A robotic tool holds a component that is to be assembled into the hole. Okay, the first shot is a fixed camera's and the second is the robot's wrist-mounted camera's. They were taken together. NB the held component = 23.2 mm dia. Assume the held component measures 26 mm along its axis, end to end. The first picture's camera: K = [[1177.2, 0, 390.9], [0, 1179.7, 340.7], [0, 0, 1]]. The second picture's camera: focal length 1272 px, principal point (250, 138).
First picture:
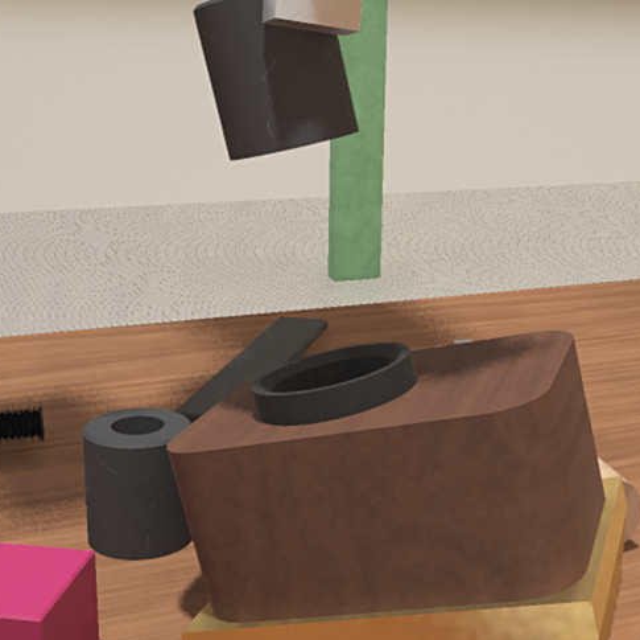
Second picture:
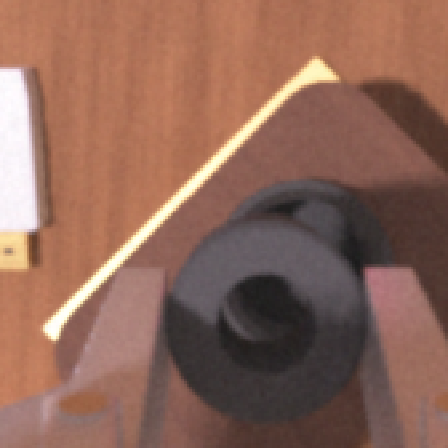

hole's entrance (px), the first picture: (330, 367)
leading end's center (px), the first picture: (294, 145)
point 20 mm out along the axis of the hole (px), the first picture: (305, 264)
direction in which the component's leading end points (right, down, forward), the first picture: [0.21, 0.95, 0.22]
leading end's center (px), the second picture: (264, 299)
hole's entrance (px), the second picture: (303, 271)
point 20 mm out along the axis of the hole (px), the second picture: (309, 282)
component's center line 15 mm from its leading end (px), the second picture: (265, 312)
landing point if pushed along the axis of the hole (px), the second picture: (259, 274)
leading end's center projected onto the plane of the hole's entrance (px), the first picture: (349, 371)
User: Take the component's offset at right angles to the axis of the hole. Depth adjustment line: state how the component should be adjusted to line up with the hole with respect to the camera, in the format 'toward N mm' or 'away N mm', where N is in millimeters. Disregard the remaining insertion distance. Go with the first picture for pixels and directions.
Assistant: away 7 mm
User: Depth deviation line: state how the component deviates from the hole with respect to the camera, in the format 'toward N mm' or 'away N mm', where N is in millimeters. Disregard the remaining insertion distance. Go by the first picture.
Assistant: toward 7 mm
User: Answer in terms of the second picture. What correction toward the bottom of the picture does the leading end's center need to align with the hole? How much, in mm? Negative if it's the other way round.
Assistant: 0
